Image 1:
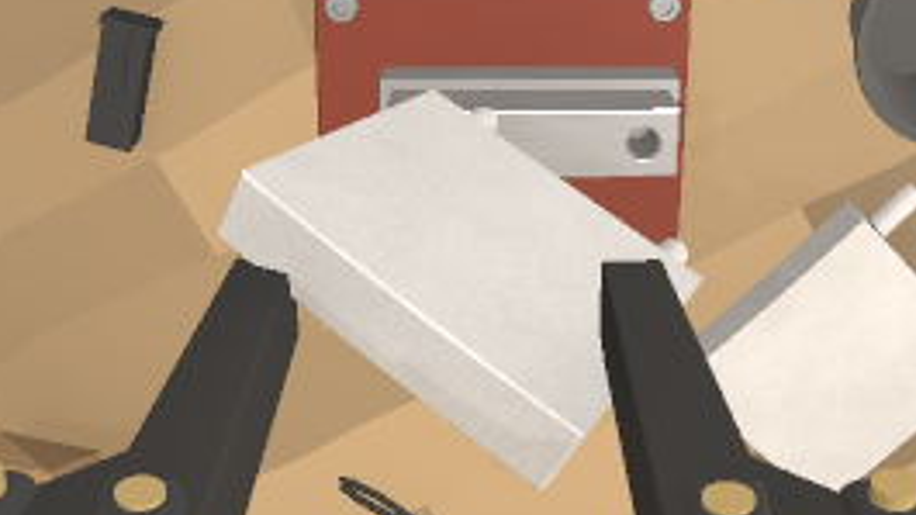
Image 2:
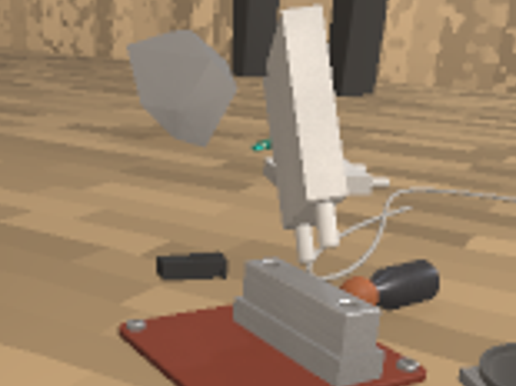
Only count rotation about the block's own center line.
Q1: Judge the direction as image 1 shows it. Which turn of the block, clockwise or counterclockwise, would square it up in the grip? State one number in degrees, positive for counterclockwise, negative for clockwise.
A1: 29
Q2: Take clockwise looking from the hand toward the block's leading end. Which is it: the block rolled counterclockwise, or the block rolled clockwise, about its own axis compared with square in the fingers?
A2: clockwise
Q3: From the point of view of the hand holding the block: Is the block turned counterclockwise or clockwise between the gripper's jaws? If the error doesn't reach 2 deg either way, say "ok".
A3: clockwise
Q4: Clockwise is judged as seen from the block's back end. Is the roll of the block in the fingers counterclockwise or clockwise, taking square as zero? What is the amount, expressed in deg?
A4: clockwise, 29 deg
